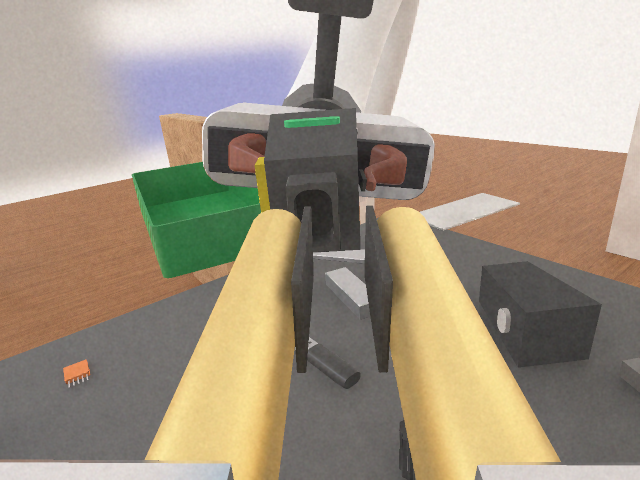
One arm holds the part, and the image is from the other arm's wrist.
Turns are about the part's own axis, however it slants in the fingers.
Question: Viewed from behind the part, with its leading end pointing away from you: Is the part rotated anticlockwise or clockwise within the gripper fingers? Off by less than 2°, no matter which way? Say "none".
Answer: clockwise
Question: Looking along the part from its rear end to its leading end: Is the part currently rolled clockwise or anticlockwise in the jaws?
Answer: clockwise
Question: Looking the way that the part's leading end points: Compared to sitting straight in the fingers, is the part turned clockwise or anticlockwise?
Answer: clockwise
